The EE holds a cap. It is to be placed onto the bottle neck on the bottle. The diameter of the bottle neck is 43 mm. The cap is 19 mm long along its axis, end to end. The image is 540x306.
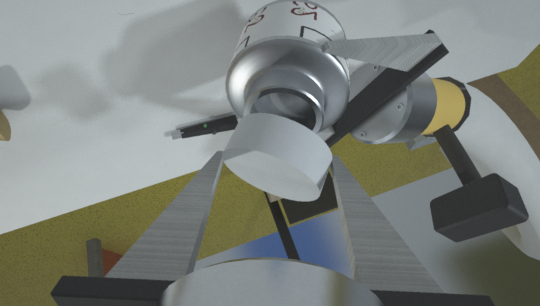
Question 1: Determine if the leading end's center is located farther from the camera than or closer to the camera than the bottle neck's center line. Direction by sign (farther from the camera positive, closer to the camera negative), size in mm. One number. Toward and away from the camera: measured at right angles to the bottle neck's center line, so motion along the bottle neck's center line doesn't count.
0.5
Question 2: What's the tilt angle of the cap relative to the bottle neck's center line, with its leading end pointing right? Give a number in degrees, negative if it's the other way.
14.0
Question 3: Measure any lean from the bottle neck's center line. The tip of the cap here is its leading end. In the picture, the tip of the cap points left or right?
right
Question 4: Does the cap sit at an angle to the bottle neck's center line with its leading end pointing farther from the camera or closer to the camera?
Closer
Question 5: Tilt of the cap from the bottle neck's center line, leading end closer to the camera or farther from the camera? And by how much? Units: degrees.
14.1° closer
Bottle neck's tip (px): (282, 119)
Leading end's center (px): (283, 144)
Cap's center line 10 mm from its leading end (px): (276, 161)
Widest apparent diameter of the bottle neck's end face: 78 px
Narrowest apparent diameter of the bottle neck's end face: 56 px
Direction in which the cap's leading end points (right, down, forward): [0.38, -0.84, 0.40]
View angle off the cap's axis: 64.0°
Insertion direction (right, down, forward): [0.13, -0.77, 0.63]
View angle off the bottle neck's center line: 44.5°
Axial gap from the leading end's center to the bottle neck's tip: 16.7 mm
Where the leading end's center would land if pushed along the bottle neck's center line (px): (287, 120)
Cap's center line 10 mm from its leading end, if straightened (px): (281, 160)
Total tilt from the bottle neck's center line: 19.7°
